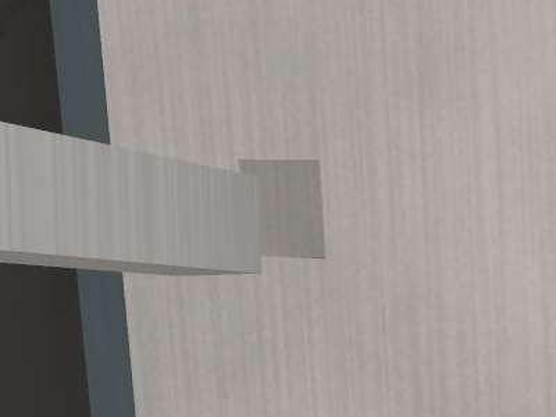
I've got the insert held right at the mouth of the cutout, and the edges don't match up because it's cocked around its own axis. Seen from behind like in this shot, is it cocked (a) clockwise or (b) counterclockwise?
b

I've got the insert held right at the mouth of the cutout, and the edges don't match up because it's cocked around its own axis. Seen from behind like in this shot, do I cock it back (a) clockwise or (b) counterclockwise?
a

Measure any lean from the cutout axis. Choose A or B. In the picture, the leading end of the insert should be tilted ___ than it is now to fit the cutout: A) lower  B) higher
B

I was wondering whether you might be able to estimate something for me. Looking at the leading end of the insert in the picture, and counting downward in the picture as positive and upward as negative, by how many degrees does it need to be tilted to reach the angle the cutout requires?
-9°

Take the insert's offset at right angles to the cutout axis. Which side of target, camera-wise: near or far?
Near.

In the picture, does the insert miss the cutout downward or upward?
It misses downward in the picture.

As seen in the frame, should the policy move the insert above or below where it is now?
Above

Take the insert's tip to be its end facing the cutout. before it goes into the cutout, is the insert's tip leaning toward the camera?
no

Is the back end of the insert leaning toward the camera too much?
Yes

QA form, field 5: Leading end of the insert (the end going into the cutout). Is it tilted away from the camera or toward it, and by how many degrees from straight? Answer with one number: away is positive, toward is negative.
7°
